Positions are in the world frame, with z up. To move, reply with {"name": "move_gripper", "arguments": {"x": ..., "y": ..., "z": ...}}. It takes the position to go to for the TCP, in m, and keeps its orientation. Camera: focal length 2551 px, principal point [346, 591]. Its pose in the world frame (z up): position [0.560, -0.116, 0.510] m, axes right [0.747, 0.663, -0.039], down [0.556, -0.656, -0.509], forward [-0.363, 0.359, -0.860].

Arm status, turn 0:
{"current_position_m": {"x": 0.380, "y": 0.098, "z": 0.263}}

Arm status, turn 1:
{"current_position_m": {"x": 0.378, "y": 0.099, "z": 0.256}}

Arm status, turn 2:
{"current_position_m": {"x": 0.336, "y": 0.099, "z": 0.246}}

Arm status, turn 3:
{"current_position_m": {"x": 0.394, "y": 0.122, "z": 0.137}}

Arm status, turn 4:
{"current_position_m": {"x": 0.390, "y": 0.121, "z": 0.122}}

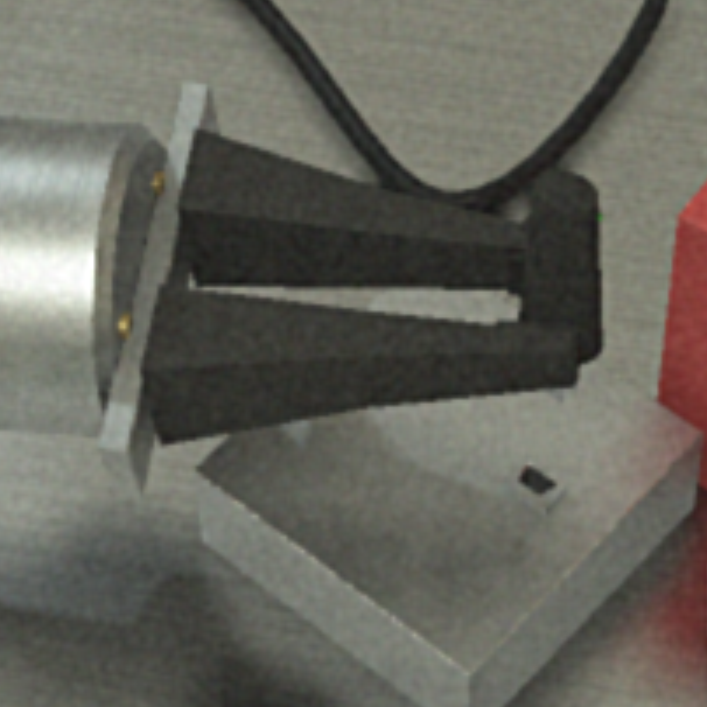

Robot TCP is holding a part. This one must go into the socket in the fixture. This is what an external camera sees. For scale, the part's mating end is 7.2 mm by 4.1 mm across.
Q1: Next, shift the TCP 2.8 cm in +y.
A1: {"name": "move_gripper", "arguments": {"x": 0.390, "y": 0.149, "z": 0.122}}

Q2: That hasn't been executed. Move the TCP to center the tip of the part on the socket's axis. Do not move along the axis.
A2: {"name": "move_gripper", "arguments": {"x": 0.392, "y": 0.113, "z": 0.122}}
